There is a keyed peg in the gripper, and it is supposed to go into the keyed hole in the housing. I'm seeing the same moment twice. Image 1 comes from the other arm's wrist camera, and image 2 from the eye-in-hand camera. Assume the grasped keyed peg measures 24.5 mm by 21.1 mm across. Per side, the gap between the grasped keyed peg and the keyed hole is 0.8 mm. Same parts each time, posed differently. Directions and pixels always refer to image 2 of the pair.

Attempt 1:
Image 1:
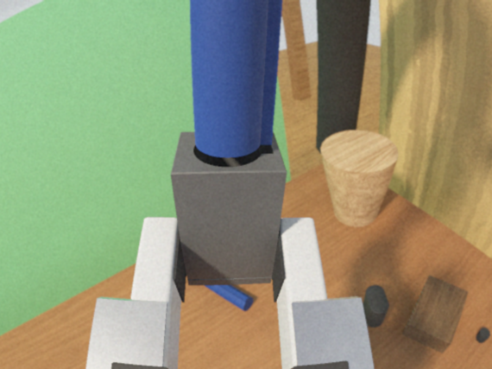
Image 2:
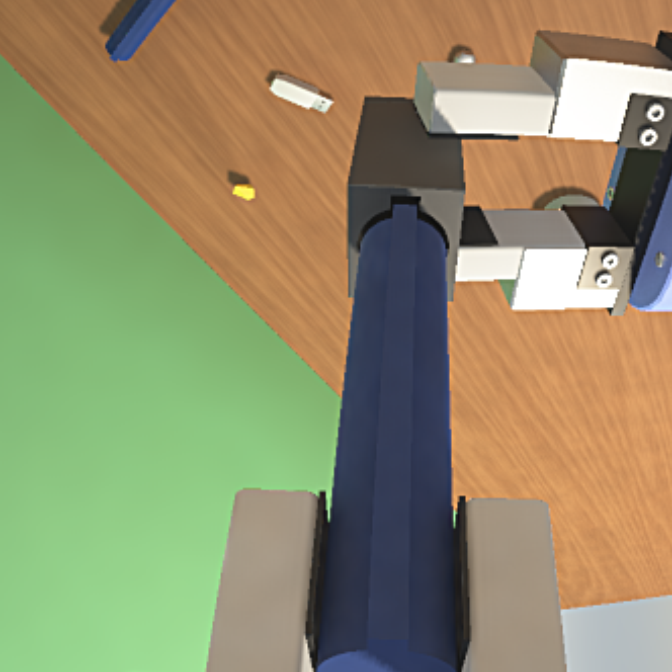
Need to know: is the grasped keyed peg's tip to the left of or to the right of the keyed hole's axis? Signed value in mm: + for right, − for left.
0.0
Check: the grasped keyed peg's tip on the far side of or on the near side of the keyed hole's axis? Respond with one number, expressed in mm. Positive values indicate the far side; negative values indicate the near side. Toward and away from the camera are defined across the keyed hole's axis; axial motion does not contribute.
0.0

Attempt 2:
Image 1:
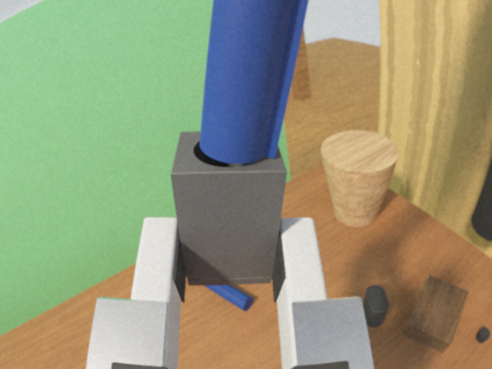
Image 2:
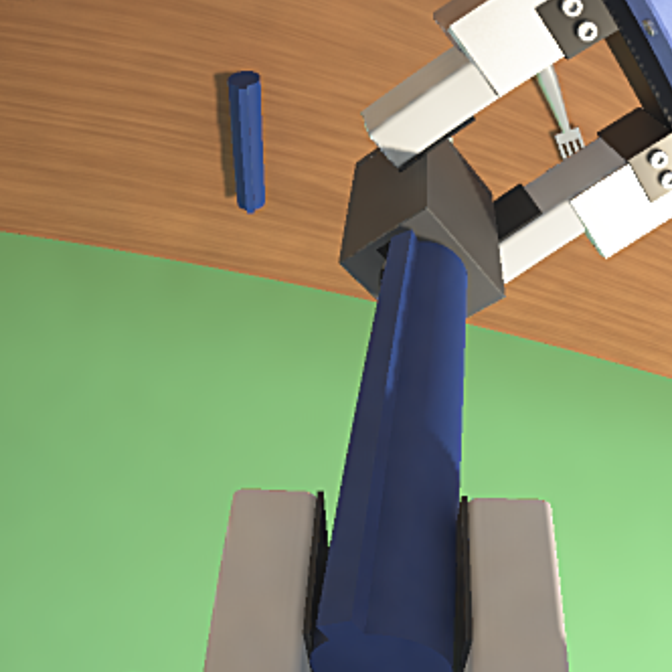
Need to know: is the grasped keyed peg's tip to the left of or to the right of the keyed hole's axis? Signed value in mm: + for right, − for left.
0.4
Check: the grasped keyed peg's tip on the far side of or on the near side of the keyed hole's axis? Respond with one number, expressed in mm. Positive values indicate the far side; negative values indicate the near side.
-2.2

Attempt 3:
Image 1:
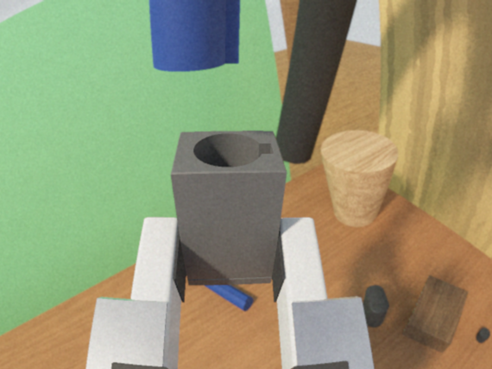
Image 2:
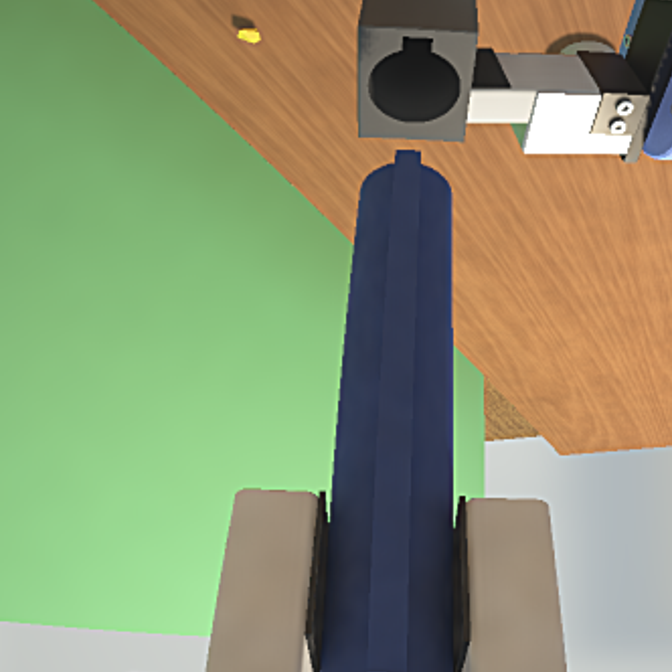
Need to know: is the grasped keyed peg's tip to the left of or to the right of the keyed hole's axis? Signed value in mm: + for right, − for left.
-0.5
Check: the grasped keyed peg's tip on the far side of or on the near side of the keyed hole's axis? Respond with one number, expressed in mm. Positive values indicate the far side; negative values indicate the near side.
11.0

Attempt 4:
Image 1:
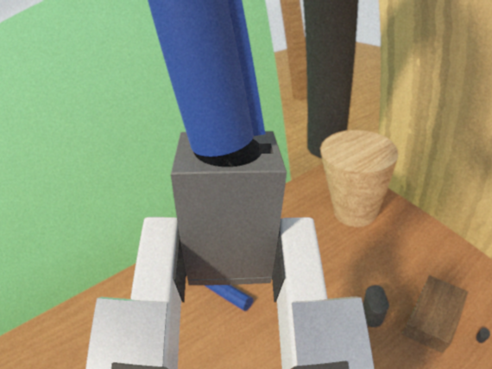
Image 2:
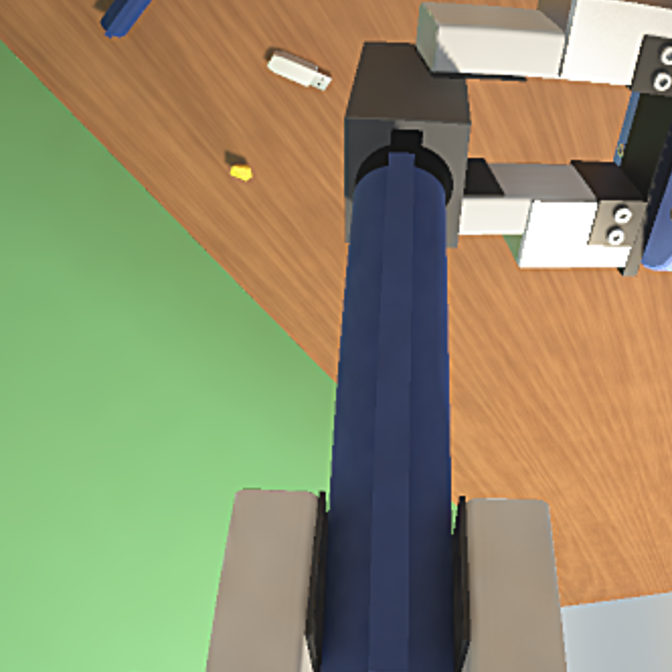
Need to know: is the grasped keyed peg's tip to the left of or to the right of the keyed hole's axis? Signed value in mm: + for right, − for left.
-0.9
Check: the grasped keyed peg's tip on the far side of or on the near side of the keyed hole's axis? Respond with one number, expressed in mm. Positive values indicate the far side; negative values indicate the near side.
1.8
